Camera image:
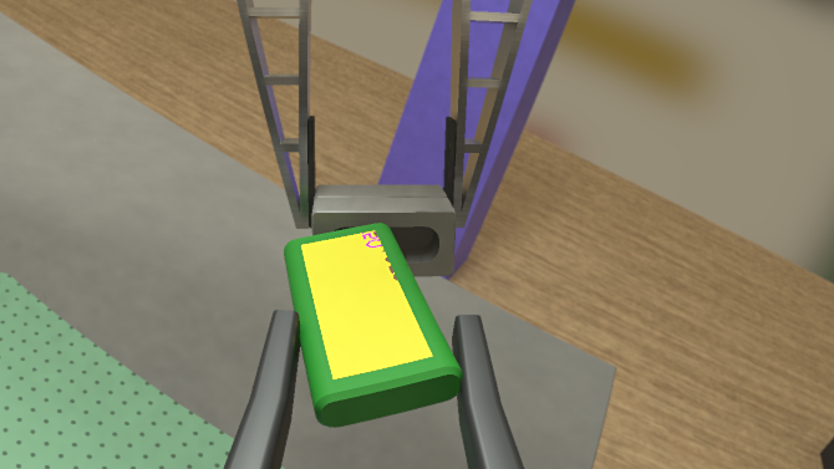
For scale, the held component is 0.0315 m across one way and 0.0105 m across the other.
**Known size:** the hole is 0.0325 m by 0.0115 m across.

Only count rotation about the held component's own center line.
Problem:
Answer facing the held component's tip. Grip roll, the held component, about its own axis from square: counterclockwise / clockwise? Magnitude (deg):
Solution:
7° clockwise
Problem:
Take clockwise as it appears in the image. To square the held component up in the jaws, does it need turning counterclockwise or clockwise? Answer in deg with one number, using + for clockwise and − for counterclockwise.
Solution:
+7
